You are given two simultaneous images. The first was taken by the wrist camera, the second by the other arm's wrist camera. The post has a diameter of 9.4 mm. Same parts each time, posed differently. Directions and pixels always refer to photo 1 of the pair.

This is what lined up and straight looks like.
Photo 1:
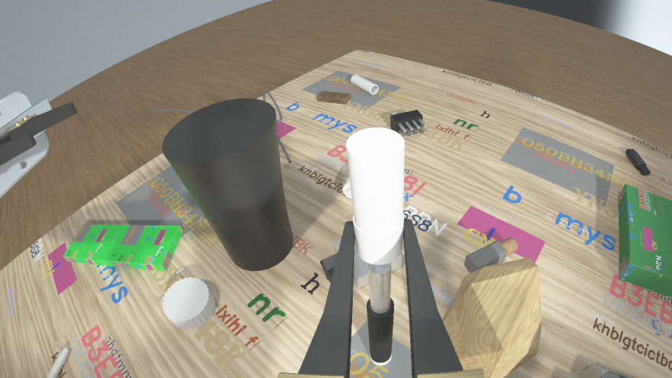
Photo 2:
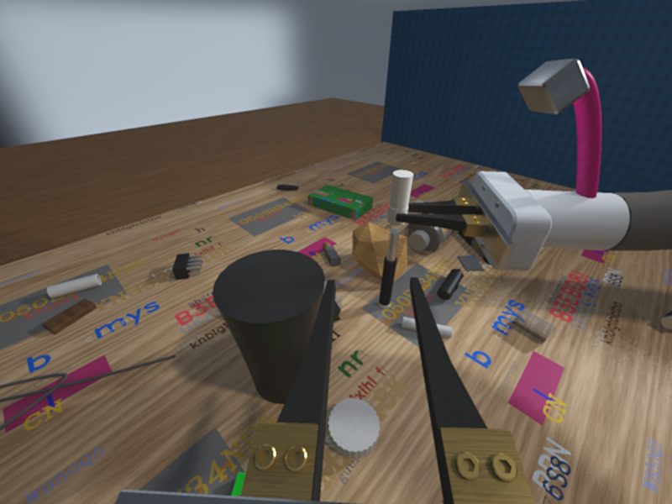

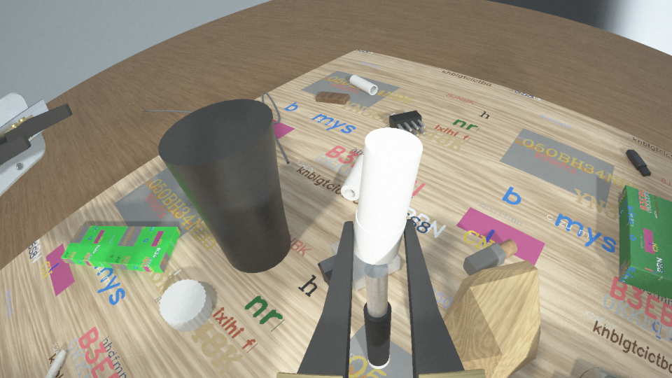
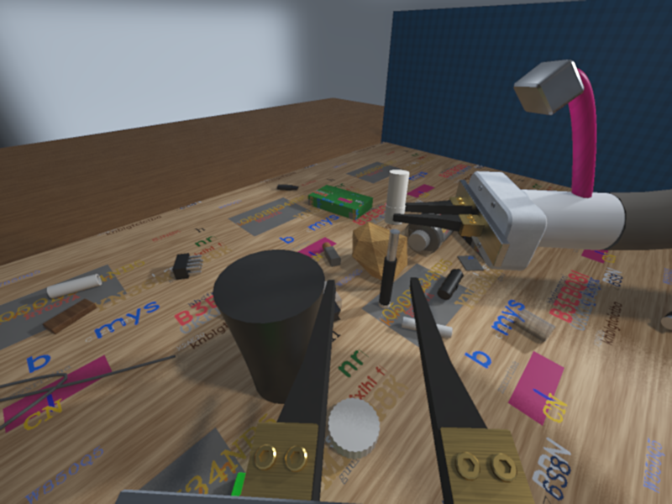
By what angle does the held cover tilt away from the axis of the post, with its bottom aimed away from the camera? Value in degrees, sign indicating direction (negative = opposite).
0

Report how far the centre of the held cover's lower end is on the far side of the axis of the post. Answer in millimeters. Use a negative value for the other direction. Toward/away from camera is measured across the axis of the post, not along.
2.5

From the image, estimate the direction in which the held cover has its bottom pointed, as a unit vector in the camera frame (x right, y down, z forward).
[-0.04, 0.74, 0.67]

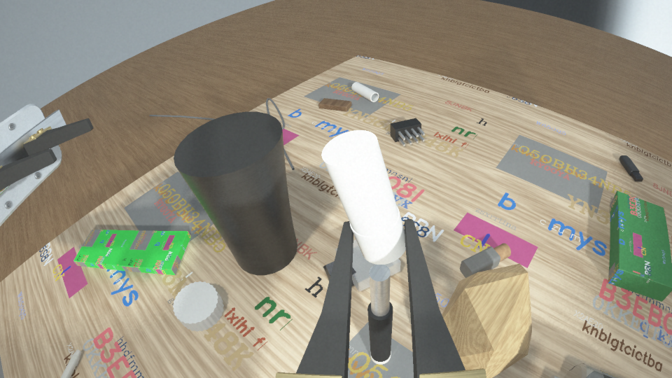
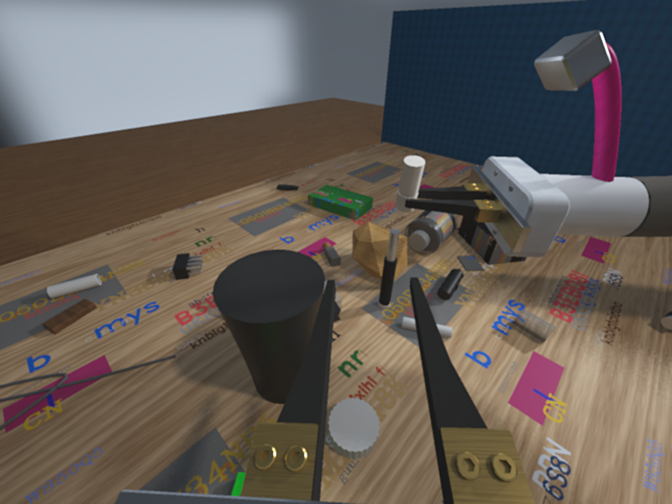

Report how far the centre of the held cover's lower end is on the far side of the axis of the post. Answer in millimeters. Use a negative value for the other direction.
-5.9

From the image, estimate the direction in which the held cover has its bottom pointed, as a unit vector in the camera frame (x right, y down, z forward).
[0.31, 0.72, 0.62]

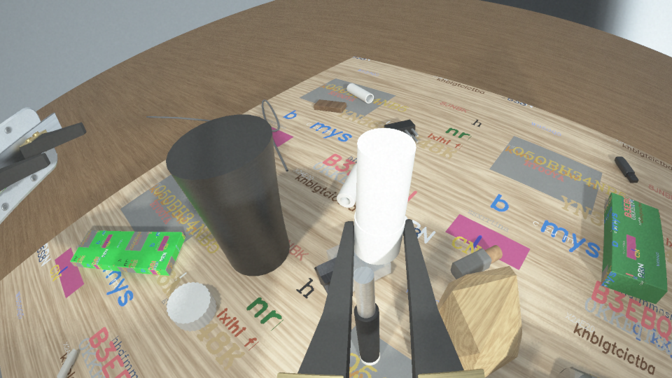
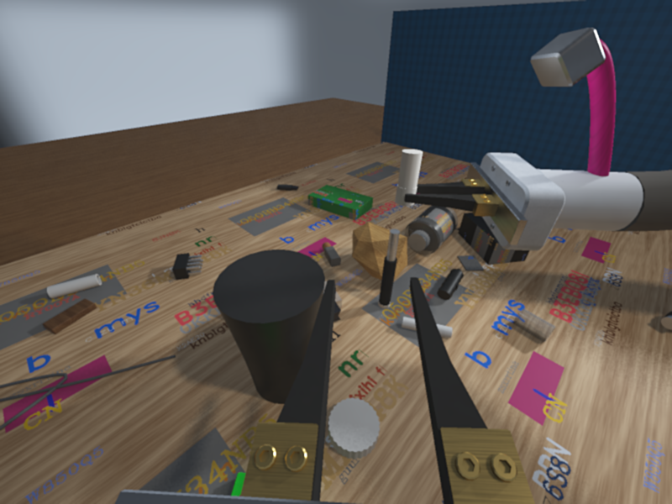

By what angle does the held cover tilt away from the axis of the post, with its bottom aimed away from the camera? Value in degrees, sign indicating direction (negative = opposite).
1

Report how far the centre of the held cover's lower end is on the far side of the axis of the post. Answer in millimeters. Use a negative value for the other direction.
-6.2

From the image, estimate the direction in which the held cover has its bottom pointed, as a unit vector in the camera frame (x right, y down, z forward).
[0.02, 0.74, 0.67]
